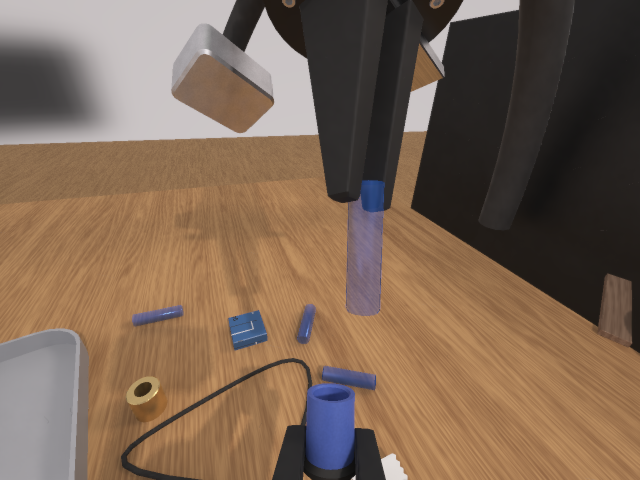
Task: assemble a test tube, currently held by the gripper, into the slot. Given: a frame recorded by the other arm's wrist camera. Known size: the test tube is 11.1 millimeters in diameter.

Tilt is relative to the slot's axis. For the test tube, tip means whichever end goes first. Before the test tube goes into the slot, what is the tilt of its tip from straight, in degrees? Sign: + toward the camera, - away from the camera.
-11°
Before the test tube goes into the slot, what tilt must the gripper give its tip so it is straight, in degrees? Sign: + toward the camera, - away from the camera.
+11°
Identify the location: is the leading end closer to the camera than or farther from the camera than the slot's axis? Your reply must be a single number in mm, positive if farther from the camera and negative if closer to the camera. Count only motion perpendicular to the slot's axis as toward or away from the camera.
-8.1
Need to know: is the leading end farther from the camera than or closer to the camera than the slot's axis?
Closer
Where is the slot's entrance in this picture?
[330, 392]
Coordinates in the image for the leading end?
[362, 310]
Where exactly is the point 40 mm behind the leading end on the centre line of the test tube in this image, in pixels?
[366, 185]
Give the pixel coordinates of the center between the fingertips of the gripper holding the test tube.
[361, 205]
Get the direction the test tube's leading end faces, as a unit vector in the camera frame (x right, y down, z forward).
[-0.02, 1.00, 0.07]
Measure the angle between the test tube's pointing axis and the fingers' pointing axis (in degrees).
11°
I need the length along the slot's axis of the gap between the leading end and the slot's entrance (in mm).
28.7 mm
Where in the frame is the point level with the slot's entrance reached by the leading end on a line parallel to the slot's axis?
[362, 404]
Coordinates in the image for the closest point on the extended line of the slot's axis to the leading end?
[332, 307]
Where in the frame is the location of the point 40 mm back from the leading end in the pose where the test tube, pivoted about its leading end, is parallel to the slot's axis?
[363, 190]
